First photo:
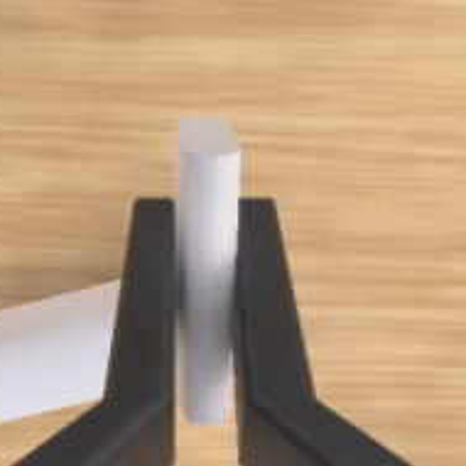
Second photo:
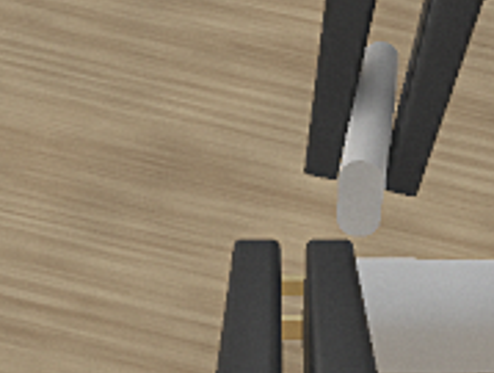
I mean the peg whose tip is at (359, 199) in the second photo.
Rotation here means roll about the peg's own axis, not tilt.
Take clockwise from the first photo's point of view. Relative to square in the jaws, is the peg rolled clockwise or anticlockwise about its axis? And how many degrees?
anticlockwise, 9 degrees
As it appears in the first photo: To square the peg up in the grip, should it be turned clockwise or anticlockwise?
clockwise
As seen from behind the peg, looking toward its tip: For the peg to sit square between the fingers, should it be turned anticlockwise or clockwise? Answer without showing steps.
anticlockwise
